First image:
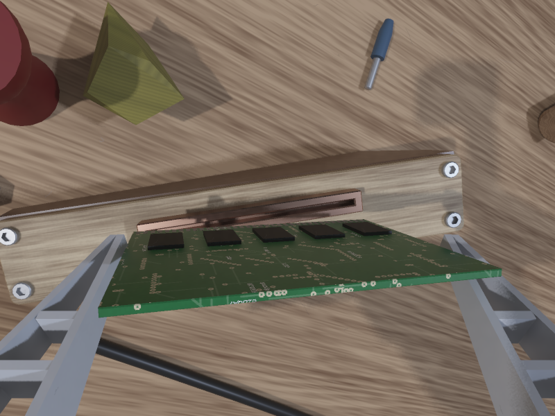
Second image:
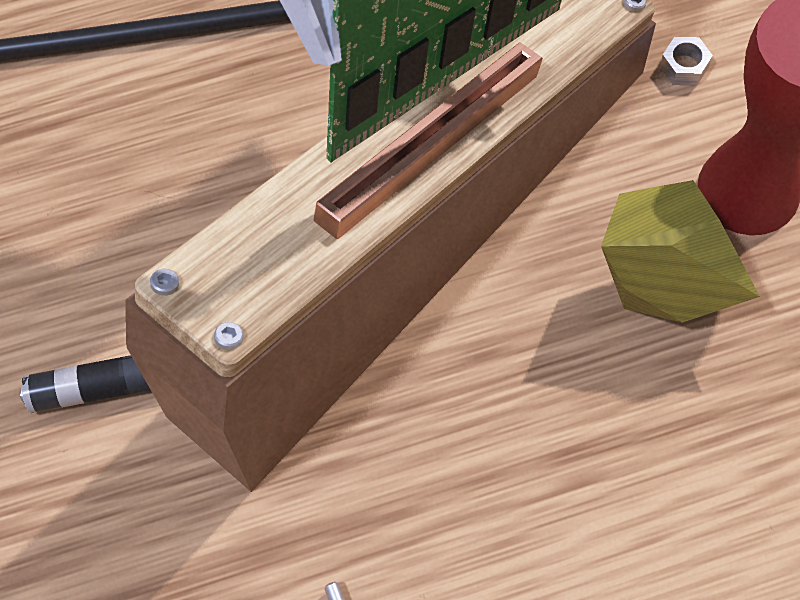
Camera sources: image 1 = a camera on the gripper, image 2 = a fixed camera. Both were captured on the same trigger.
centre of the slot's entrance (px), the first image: [253, 217]
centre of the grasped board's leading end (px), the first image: [256, 227]
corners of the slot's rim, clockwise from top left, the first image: [149, 231], [351, 200], [351, 205], [151, 236]
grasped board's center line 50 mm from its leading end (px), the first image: [309, 274]
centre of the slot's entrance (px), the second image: [436, 125]
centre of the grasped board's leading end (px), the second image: [447, 81]
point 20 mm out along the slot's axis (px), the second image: [451, 67]
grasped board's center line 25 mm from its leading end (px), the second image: [459, 10]
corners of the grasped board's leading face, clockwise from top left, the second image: [331, 155], [550, 9], [554, 13], [335, 160]
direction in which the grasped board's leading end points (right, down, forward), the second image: [-0.07, 0.48, 0.87]
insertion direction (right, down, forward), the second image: [-0.15, 0.57, 0.81]
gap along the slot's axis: 15 mm
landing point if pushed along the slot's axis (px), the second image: [436, 125]
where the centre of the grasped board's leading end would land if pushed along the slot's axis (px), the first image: [253, 218]

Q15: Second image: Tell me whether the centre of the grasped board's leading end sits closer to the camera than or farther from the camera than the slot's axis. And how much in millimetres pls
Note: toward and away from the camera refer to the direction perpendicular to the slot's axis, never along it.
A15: 0 mm

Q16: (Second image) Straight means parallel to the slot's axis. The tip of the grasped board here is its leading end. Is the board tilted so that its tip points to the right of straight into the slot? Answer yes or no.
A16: yes

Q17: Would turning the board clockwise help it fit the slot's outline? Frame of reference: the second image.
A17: No.

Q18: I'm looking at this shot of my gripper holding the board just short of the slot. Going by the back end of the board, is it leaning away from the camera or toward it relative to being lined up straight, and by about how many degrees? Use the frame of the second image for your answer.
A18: Toward the camera, 6.9°

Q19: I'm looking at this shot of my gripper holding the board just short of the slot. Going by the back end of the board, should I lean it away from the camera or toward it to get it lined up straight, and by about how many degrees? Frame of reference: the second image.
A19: Away from the camera, 6.9°
